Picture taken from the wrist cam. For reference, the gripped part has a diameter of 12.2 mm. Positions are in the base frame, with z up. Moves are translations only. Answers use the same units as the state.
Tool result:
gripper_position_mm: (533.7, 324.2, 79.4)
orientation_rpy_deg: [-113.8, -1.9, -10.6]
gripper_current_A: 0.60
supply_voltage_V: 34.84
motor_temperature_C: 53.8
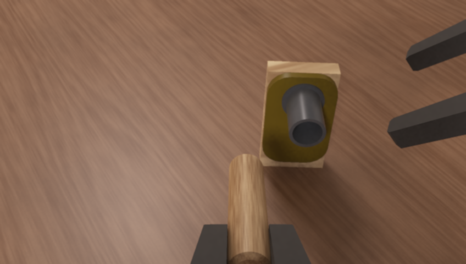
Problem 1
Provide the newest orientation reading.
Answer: [-113.8, -1.9, -10.6]
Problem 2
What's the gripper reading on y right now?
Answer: 324.2 mm
